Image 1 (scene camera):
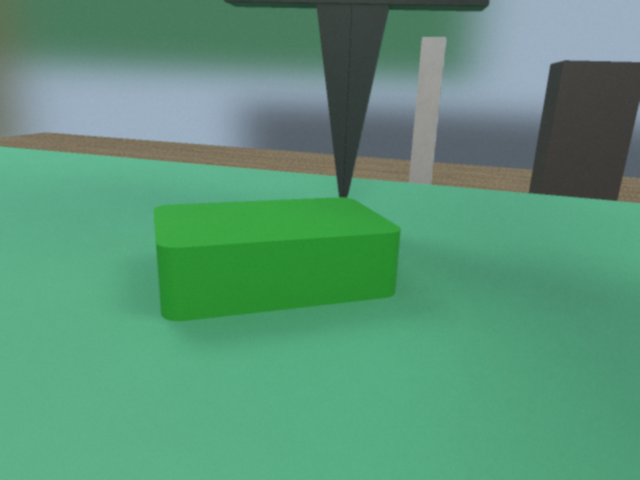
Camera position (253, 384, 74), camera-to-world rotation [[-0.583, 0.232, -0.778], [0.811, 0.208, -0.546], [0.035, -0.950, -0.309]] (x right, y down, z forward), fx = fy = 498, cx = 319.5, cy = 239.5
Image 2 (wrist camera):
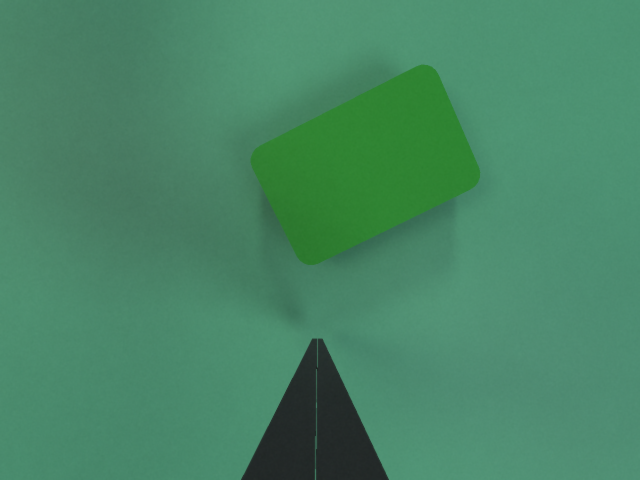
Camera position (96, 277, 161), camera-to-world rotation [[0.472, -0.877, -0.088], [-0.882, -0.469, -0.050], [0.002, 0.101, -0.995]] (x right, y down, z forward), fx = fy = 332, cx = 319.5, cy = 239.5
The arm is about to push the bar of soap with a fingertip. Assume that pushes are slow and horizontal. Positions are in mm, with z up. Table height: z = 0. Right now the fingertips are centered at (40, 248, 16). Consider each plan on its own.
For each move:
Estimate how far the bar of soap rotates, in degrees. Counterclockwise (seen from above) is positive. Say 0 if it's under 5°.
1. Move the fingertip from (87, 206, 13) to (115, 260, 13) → 0
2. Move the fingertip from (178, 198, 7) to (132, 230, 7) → -7
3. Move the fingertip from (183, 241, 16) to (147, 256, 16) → 0
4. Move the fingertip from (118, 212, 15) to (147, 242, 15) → 24
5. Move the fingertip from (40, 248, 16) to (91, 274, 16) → -12
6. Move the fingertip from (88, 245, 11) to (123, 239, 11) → 13
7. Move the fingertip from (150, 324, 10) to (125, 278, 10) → 0
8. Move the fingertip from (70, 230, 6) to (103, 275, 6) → -26
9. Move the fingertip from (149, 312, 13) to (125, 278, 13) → 0
